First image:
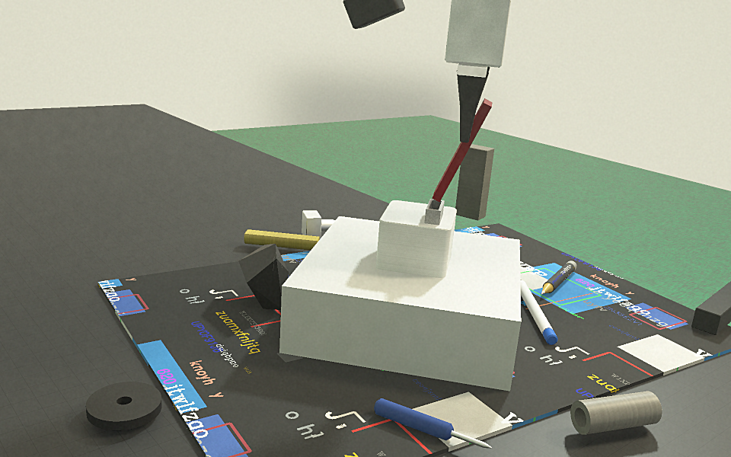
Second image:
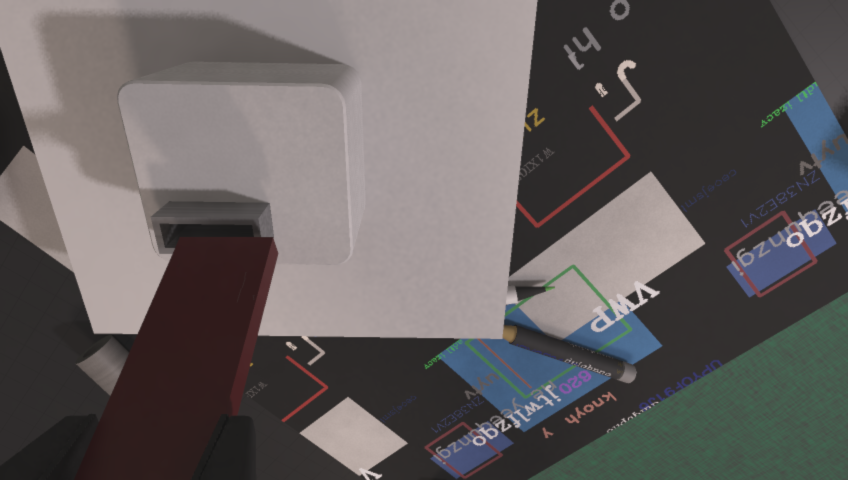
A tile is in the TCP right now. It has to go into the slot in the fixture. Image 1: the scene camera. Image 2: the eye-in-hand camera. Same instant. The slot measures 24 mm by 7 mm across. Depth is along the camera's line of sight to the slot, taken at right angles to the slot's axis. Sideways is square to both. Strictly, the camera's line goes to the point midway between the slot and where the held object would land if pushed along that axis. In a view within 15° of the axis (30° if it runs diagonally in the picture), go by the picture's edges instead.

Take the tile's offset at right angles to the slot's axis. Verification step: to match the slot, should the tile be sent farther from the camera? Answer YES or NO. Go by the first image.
NO

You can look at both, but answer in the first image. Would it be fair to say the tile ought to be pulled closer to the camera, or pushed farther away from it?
pulled

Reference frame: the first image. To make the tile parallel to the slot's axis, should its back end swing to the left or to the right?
Left

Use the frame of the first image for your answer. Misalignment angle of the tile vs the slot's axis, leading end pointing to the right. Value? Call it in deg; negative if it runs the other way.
-21

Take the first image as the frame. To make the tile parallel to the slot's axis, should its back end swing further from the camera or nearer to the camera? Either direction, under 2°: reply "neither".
neither

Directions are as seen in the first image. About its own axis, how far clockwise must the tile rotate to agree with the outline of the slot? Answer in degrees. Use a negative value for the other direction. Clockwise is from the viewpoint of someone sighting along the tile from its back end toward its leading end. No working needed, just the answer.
+1
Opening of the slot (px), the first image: (435, 204)
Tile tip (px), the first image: (437, 196)
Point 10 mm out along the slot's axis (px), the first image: (436, 191)
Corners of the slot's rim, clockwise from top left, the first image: (432, 199), (441, 200), (438, 209), (428, 208)
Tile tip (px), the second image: (230, 244)
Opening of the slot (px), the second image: (208, 236)
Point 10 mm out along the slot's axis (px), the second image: (192, 254)
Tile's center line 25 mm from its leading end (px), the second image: (201, 328)
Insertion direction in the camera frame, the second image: [0.00, -0.44, 0.90]
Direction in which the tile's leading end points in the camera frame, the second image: [0.00, -0.74, 0.67]
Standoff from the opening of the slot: 4.5 mm
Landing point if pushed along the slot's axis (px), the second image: (236, 237)
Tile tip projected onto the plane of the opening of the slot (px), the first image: (436, 202)

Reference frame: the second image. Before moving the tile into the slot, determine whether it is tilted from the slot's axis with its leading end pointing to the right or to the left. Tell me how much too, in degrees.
14° left
